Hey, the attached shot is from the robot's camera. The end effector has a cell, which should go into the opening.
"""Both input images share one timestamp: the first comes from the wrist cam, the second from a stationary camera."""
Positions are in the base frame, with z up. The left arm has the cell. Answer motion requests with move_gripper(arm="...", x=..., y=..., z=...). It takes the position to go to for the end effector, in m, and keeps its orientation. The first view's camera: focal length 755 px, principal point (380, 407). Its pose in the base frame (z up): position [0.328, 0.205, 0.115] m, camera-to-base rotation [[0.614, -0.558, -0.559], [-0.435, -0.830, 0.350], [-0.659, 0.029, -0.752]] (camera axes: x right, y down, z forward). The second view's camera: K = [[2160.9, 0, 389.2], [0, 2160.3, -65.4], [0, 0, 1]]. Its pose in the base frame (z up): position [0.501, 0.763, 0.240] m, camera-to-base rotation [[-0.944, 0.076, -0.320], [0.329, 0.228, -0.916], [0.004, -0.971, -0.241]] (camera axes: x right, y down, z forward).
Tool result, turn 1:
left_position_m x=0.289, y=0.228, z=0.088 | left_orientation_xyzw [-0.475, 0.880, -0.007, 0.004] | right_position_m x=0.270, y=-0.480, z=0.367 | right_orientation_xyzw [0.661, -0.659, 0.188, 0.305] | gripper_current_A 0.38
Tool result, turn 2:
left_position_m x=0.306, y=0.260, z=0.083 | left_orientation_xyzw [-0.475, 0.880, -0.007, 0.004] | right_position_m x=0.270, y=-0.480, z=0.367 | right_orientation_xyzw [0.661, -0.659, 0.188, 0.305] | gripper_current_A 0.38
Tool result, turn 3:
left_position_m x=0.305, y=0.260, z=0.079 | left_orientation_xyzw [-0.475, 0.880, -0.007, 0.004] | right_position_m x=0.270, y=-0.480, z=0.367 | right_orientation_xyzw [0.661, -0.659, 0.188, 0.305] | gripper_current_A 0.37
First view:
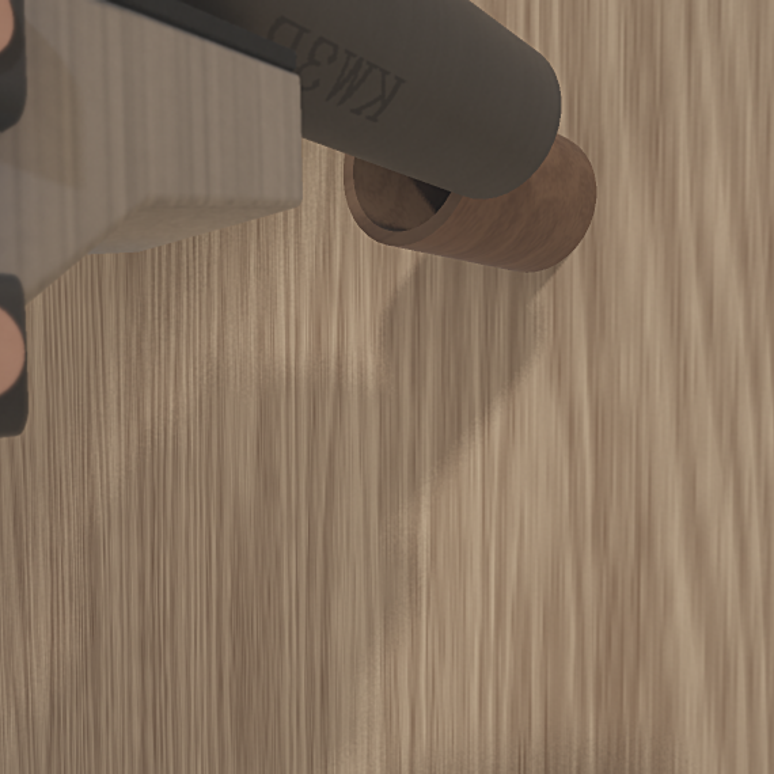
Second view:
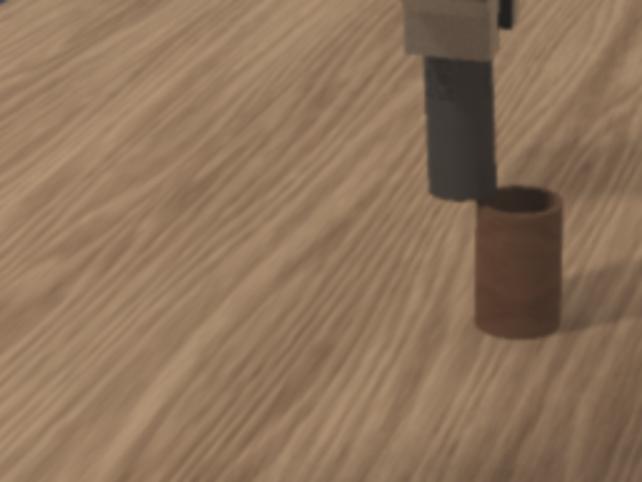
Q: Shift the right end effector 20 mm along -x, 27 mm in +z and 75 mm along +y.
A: move_gripper(arm="right", x=0.250, y=-0.405, z=0.394)
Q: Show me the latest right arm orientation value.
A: [0.661, -0.659, 0.188, 0.305]
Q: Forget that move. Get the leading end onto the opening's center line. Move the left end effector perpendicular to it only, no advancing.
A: move_gripper(arm="left", x=0.292, y=0.268, z=0.079)
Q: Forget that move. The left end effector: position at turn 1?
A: x=0.289, y=0.228, z=0.088
